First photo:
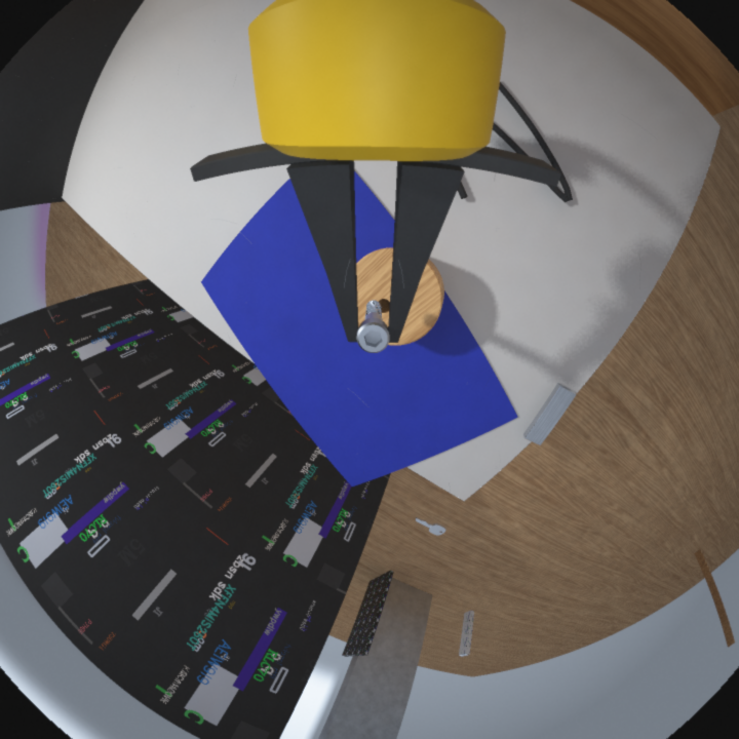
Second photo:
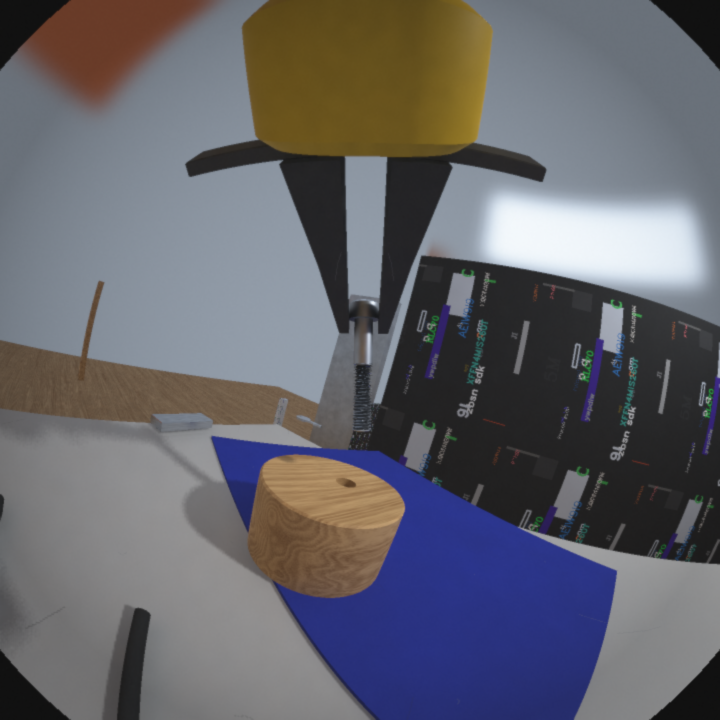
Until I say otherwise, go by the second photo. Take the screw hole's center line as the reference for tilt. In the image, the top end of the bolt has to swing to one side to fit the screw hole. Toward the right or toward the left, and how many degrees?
Toward the right, 15°

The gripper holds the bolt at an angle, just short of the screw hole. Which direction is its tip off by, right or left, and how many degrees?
Right, 15 degrees

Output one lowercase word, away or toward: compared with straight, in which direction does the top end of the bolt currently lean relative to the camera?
away

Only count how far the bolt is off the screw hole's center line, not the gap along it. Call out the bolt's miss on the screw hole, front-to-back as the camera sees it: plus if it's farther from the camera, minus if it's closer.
-4.8 mm

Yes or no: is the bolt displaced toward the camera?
Yes

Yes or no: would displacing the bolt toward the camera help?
No
